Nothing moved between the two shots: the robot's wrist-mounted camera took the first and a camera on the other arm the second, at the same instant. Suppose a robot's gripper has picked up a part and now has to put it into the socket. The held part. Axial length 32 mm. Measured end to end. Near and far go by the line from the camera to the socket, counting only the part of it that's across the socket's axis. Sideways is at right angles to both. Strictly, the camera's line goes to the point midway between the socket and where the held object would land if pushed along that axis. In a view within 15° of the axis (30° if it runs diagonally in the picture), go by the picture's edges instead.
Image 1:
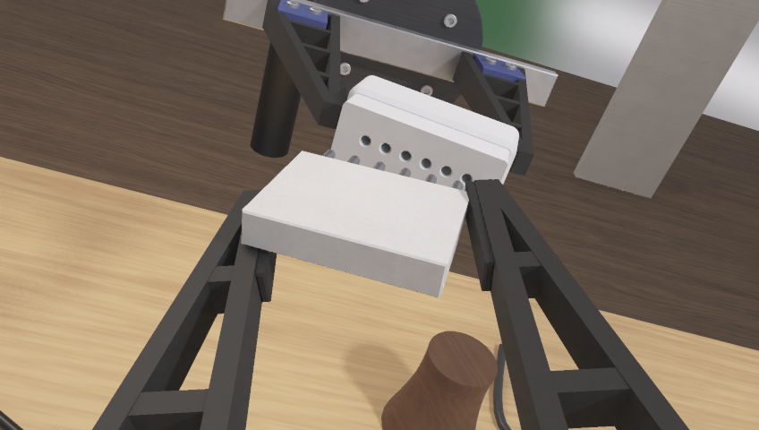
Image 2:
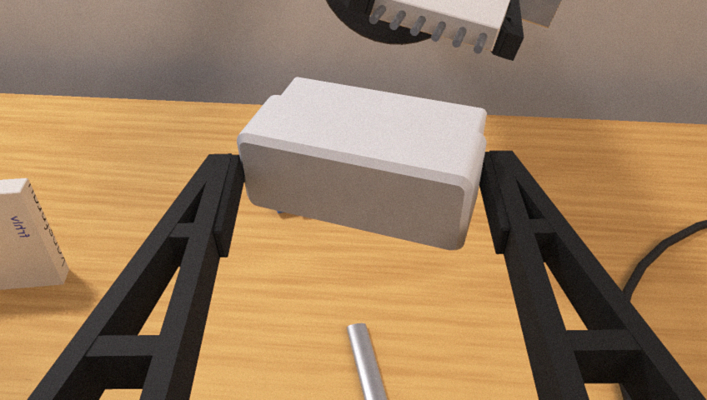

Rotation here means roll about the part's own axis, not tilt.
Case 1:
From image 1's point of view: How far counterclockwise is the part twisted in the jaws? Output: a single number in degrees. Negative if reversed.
-10.2
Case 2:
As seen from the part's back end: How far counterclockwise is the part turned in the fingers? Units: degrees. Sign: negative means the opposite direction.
-10.2
